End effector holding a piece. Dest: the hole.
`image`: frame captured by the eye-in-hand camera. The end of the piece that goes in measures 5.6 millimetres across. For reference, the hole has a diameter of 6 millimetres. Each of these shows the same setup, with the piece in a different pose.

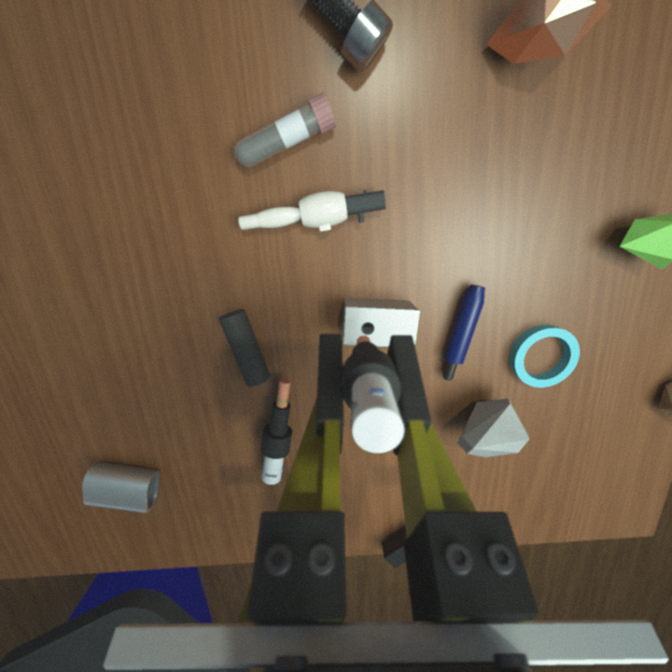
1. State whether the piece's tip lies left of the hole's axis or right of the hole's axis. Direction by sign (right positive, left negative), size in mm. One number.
-3
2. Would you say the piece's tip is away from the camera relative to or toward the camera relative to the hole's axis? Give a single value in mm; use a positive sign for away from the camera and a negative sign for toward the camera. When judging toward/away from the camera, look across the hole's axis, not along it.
-3
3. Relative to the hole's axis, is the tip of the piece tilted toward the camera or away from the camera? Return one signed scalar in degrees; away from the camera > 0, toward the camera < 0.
3
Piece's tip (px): (363, 341)
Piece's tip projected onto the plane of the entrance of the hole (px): (359, 325)
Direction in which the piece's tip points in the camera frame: [0.02, -0.29, 0.96]

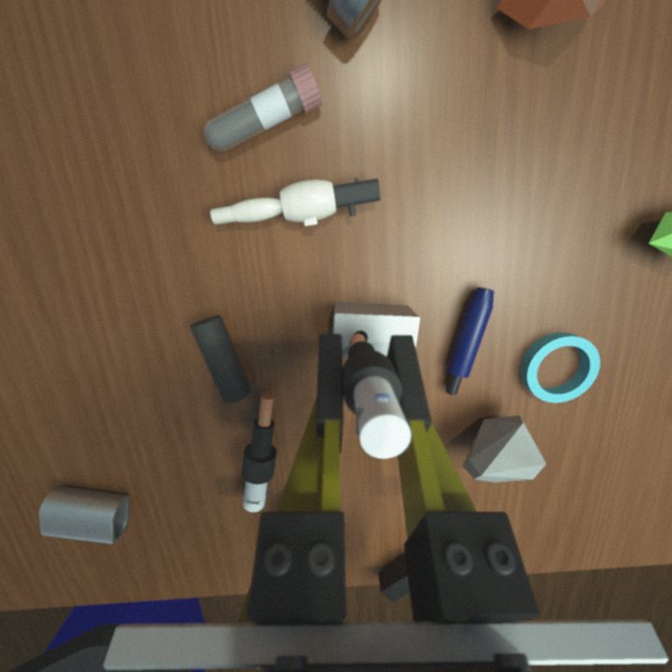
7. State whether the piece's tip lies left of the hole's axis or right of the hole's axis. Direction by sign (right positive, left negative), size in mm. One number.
-1
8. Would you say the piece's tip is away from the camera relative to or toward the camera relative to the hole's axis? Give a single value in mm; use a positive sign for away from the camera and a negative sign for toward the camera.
0
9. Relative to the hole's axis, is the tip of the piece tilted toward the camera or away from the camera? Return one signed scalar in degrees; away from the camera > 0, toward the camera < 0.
-1
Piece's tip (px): (357, 340)
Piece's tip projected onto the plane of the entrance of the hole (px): (357, 339)
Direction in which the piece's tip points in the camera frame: [-0.04, -0.32, 0.95]

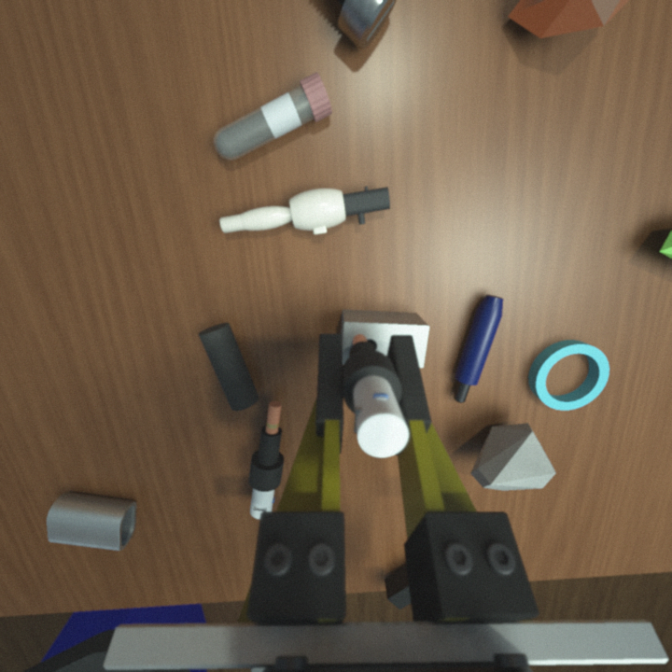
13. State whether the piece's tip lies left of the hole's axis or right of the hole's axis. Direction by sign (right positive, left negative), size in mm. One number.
-3
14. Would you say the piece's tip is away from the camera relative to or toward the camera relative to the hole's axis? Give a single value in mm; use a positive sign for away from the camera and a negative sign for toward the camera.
-3
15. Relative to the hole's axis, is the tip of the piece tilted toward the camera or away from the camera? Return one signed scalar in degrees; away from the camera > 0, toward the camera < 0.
0
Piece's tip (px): (359, 340)
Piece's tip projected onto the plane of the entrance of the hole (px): (359, 340)
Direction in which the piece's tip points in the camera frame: [-0.02, -0.32, 0.95]
